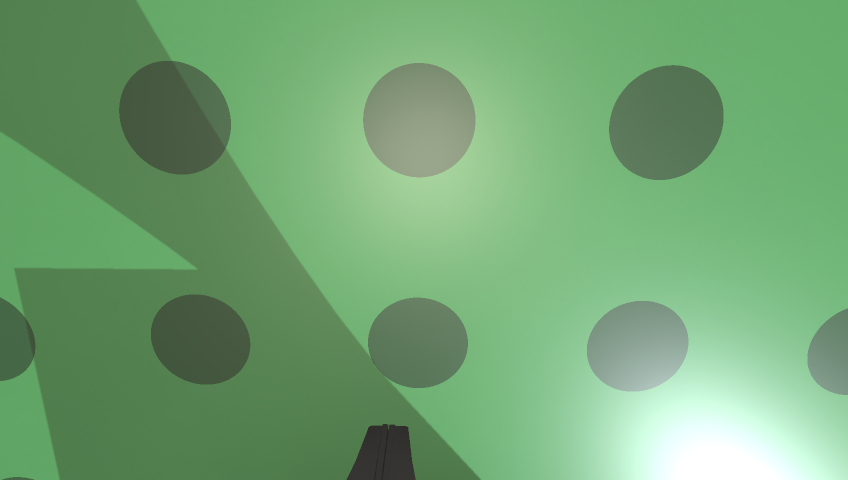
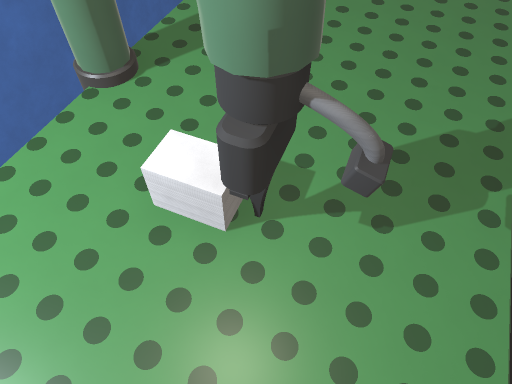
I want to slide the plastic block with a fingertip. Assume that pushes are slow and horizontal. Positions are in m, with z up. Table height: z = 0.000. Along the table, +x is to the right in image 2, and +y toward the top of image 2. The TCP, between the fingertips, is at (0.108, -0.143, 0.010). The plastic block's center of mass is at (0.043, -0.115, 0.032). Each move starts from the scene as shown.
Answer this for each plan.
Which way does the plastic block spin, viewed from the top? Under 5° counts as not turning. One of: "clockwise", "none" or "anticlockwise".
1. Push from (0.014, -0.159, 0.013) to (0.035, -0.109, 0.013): clockwise
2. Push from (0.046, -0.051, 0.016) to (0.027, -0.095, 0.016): anticlockwise
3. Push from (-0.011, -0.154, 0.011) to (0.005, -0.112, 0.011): clockwise
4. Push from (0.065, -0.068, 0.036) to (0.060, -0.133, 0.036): clockwise
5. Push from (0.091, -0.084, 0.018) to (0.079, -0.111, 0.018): clockwise
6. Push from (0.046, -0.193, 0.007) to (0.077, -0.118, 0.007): anticlockwise
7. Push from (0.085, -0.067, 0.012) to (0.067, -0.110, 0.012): clockwise
